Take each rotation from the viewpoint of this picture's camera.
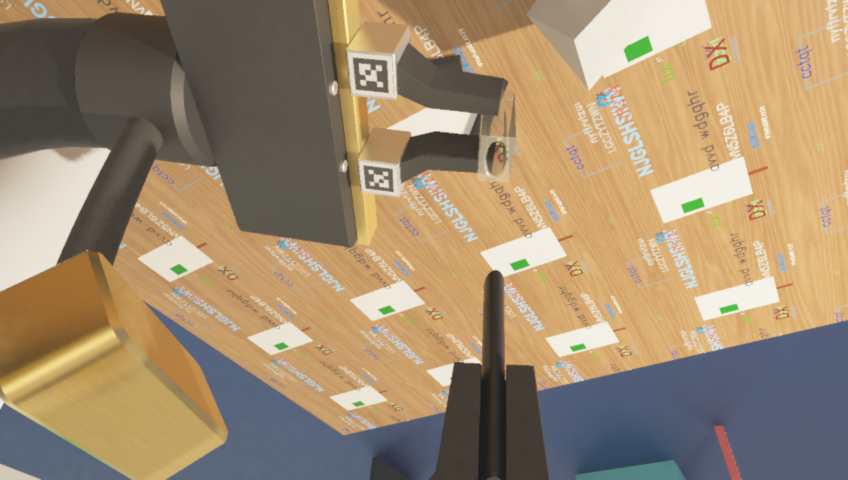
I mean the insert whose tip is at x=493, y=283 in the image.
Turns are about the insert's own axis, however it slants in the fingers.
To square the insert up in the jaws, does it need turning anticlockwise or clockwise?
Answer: Anticlockwise
